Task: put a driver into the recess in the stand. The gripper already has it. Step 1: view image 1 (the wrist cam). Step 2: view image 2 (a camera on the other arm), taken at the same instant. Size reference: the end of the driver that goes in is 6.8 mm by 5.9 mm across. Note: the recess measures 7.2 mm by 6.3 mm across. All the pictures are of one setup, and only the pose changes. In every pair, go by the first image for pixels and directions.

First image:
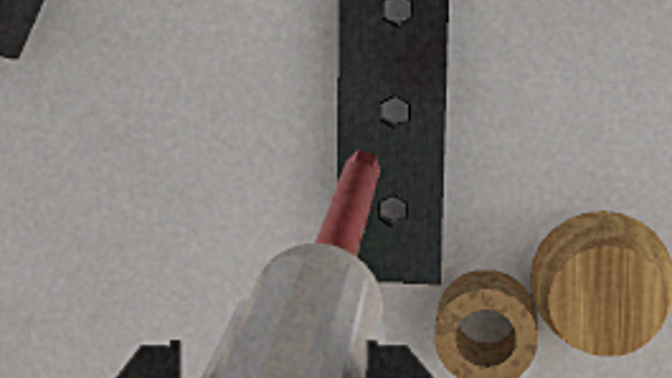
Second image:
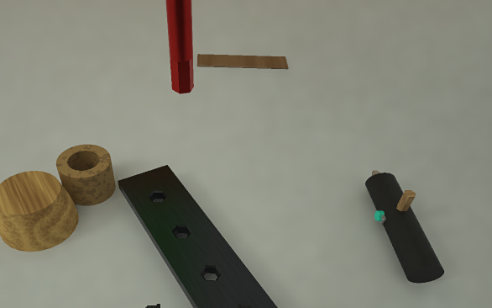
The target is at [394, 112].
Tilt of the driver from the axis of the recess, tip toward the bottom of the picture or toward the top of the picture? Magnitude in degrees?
Up, 2°
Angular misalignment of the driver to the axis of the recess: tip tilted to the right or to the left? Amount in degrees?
Left, 1°
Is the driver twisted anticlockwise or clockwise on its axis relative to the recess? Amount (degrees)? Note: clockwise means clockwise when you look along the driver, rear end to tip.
Anticlockwise, 15°
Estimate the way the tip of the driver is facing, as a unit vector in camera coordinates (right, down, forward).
[0.14, -0.25, 0.96]

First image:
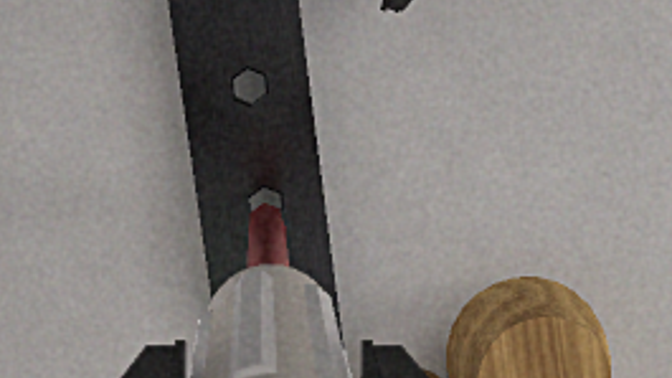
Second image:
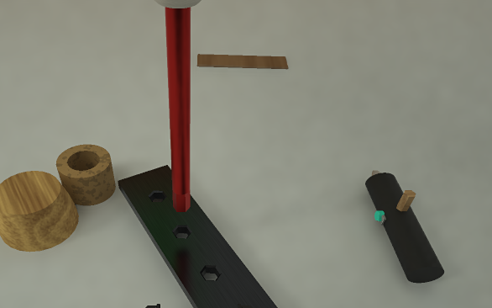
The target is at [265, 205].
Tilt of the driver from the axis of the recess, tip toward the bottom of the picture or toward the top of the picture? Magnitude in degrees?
0°
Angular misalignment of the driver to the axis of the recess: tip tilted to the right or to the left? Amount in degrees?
0°
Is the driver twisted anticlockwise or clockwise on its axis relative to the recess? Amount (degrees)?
0°
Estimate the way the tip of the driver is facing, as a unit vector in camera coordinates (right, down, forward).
[-0.02, -0.16, 0.99]

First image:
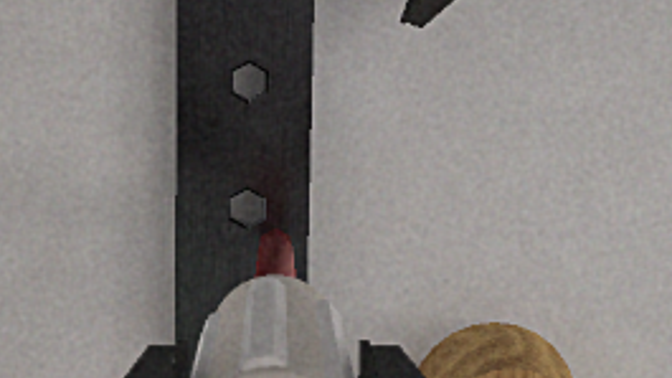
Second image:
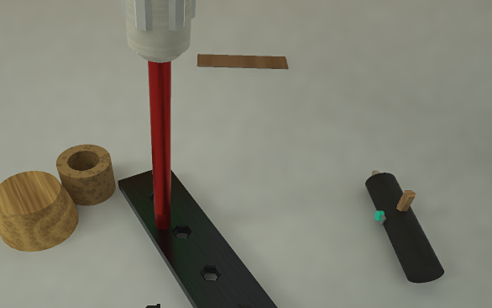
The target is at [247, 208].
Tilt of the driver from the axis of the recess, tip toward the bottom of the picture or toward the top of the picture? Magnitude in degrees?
Down, 3°
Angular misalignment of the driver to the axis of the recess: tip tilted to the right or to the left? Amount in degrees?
Right, 1°
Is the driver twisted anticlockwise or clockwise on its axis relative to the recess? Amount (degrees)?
Anticlockwise, 1°
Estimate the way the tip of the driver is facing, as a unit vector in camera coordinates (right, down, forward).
[0.00, -0.11, 0.99]

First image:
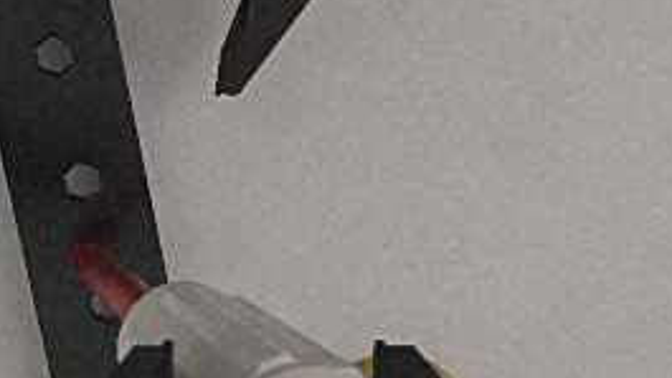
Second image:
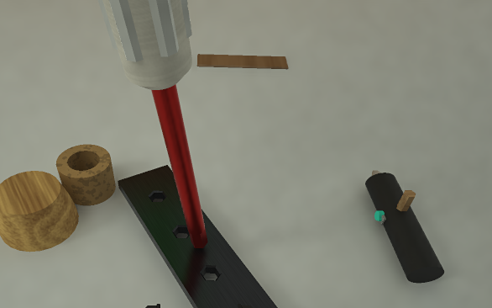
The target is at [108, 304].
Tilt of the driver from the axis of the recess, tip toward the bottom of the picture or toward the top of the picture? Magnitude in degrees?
Down, 2°
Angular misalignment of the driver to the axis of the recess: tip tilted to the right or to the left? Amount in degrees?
Left, 10°
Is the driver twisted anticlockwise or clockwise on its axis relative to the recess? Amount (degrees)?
Clockwise, 3°
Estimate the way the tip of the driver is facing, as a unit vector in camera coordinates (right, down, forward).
[-0.32, -0.09, 0.94]

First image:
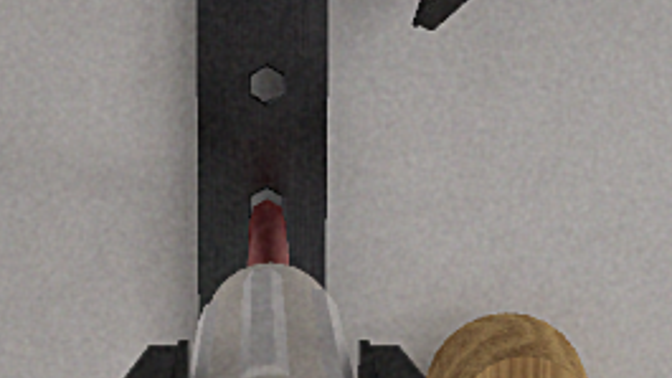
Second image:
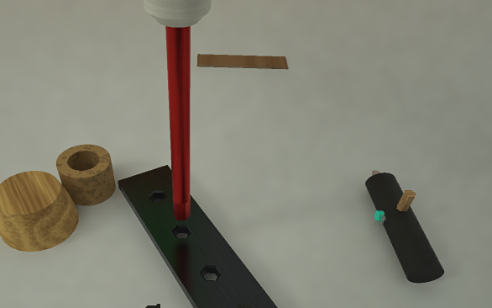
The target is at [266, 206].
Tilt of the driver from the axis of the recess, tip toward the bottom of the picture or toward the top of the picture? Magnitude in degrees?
0°
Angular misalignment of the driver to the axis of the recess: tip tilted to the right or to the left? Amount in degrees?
0°
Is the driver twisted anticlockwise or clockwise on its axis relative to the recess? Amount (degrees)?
0°
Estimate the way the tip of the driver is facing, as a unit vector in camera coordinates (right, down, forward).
[-0.02, -0.16, 0.99]
